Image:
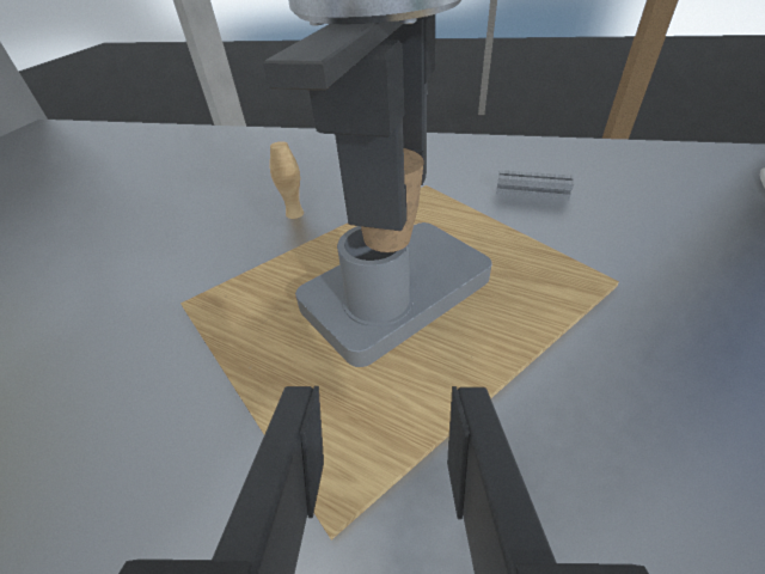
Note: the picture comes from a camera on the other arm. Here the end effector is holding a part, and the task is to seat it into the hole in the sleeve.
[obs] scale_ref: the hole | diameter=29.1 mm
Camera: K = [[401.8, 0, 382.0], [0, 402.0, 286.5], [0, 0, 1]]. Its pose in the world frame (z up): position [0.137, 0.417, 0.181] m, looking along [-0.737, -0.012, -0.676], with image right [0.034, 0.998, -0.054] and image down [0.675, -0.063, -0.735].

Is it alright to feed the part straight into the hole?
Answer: No. Swing the part's back end 3° to the left, pivoting on its bottom. Shift the part 7 mm to the left and 8 mm further from the camera. Then guide it straight in.
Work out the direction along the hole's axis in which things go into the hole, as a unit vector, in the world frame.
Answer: [0.00, 0.00, -1.00]
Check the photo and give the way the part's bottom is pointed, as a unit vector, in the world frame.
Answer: [0.03, -0.06, -1.00]
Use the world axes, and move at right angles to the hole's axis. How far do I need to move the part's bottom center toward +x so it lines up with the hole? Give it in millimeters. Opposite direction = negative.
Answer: -8
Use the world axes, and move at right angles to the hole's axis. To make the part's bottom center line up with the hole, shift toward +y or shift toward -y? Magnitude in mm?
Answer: -y, 7 mm
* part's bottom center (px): (387, 238)
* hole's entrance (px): (372, 242)
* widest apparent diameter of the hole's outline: 57 px
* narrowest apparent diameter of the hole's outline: 34 px
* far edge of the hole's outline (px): (372, 226)
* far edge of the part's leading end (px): (385, 226)
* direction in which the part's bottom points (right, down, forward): [0.00, 0.76, 0.65]
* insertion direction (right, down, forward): [0.05, 0.73, 0.68]
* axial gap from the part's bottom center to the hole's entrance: 8 mm
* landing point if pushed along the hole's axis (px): (387, 251)
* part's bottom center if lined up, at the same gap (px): (371, 230)
